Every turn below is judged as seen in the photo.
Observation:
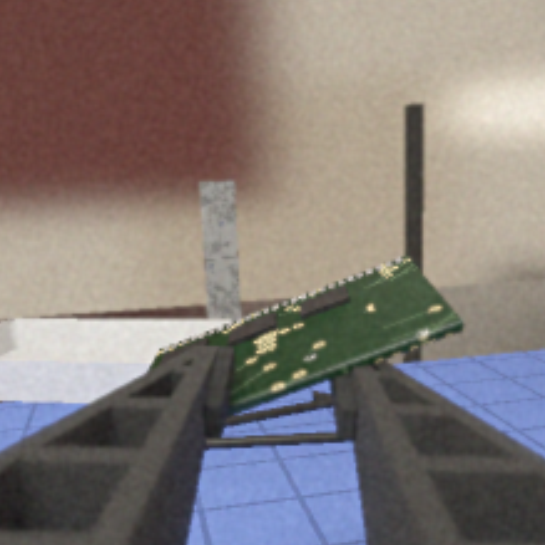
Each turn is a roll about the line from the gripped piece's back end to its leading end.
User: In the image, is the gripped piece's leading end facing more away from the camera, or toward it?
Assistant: away

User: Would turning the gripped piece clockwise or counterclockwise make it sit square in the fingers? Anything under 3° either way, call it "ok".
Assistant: clockwise

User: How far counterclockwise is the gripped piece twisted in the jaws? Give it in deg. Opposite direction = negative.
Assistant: 23
